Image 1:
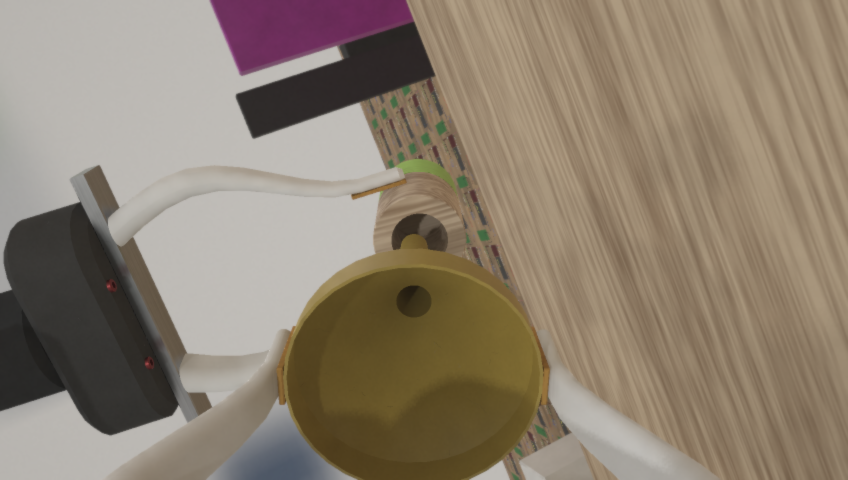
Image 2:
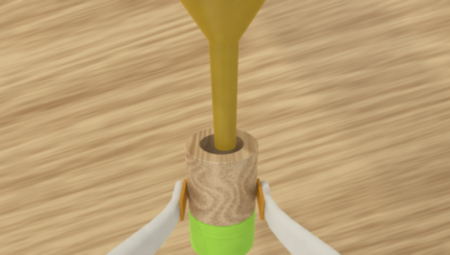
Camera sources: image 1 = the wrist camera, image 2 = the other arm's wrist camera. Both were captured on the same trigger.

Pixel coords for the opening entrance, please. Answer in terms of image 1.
(419, 240)

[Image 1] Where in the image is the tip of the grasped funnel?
(414, 246)

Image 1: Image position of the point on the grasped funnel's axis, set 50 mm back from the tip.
(413, 302)

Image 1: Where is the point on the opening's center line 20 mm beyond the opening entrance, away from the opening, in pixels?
(420, 260)

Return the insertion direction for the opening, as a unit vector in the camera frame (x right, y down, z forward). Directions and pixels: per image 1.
[-0.02, -0.34, 0.94]

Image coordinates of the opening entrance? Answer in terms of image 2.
(221, 143)

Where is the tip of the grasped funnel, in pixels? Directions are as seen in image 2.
(225, 145)

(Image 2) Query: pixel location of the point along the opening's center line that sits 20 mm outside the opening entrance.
(221, 104)

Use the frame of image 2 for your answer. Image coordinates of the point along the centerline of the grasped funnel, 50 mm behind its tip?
(223, 38)

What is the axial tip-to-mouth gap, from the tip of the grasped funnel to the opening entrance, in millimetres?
0.2 mm

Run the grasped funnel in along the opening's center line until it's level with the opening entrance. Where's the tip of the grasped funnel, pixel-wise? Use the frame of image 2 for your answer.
(225, 146)

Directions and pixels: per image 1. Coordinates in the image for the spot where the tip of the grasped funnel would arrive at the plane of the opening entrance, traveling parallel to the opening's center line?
(414, 246)

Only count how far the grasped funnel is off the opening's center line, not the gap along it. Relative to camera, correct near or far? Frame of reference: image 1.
Near

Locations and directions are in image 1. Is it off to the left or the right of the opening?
left

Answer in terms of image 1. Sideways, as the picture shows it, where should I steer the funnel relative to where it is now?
Further right

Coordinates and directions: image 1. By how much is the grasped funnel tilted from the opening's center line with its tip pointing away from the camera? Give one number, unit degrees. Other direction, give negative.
1

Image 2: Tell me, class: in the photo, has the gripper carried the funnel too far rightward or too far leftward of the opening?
It has carried it too far rightward.

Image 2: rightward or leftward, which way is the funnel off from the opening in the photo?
rightward

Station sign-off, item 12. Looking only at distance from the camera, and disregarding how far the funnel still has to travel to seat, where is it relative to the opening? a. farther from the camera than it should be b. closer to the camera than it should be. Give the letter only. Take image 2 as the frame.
b
